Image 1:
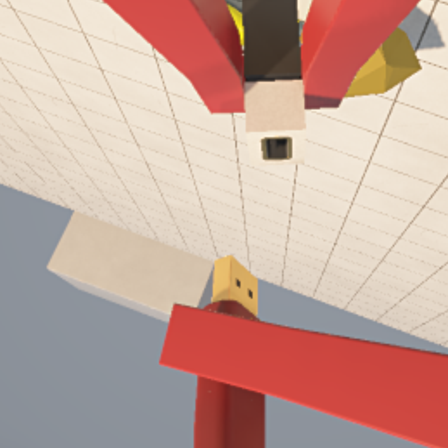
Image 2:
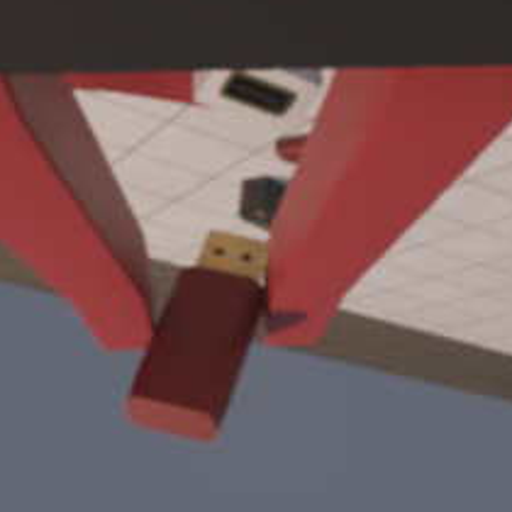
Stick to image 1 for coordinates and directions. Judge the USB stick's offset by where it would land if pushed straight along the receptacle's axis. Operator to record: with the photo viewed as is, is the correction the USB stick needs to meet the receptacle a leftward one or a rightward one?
Rightward
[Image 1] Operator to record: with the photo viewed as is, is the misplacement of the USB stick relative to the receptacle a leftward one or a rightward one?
Leftward
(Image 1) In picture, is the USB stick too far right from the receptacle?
No
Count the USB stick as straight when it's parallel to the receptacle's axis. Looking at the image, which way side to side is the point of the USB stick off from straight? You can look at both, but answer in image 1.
Right
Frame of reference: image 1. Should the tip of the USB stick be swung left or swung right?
It should be swung left.
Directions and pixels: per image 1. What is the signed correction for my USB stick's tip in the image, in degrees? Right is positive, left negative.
-2°
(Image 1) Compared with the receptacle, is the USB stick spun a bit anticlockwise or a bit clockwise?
anticlockwise
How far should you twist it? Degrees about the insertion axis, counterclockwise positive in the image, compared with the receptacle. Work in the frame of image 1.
-27
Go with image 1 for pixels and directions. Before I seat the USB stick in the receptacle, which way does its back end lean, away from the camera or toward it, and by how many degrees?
Toward the camera, by 19 degrees.
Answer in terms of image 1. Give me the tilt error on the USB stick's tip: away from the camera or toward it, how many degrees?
Away from the camera, 19°
